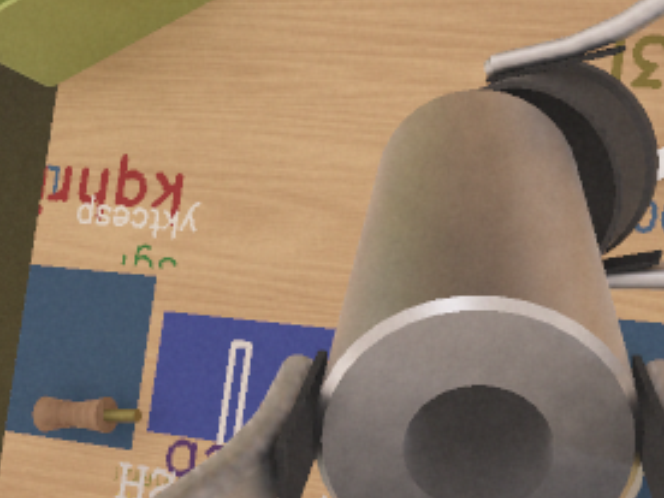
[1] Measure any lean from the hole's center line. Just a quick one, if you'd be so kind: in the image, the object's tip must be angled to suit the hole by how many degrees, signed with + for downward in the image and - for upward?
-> +7.3°

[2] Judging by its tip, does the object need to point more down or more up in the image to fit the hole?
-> down

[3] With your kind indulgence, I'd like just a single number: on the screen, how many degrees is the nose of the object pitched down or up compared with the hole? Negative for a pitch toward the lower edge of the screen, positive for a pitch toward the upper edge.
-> +7.3°

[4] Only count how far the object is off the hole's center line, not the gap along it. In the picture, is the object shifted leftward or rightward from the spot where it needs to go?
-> It's shifted leftward.

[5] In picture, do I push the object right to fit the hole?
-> Yes

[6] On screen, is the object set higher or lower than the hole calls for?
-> higher

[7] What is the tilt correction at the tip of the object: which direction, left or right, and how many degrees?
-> Right, 19.7°

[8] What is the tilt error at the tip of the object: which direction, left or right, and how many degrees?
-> Left, 19.7°

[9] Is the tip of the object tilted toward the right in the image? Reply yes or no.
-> no
